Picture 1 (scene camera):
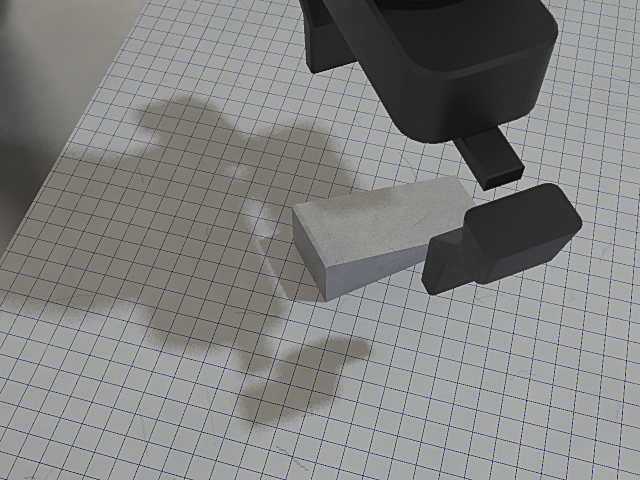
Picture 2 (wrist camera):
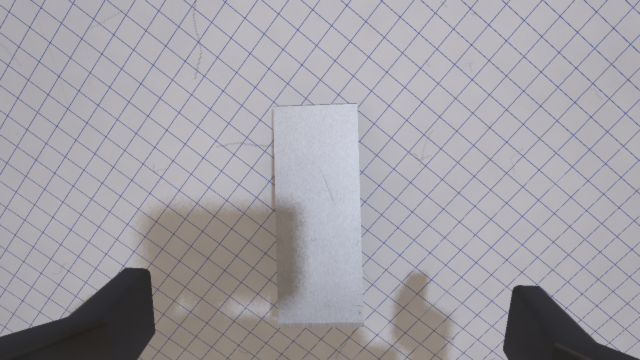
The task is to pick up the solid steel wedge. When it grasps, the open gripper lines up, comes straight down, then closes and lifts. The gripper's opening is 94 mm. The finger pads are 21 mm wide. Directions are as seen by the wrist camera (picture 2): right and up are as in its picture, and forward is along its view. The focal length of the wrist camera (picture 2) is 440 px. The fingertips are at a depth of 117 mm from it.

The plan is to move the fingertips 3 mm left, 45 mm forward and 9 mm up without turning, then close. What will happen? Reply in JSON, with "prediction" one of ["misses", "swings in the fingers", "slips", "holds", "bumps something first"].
{"prediction": "holds"}
